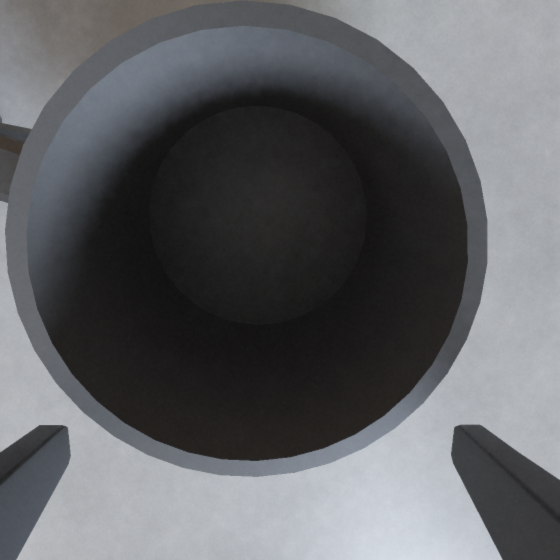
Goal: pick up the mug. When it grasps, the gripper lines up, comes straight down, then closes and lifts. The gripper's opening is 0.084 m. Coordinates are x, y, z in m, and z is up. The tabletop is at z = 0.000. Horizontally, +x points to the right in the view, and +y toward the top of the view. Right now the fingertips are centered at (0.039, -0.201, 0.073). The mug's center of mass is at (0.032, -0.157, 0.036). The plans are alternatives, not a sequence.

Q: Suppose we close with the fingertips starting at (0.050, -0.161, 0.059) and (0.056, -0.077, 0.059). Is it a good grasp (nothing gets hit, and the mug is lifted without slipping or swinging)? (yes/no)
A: yes

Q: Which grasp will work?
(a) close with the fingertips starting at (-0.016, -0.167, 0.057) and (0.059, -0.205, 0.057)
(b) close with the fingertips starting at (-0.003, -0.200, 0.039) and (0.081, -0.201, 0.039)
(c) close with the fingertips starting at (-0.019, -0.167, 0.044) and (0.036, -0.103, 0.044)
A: (c)

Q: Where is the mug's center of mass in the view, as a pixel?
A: (236, 225)

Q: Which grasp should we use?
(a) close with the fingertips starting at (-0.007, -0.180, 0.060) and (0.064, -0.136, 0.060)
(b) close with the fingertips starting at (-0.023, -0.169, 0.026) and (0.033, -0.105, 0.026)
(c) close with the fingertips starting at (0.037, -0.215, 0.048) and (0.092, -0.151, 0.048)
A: (b)

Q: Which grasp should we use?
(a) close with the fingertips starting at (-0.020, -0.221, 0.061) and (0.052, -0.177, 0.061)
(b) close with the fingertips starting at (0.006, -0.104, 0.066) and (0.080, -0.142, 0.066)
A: (a)

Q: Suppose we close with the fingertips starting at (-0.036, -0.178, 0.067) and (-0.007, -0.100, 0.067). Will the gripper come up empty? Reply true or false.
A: false
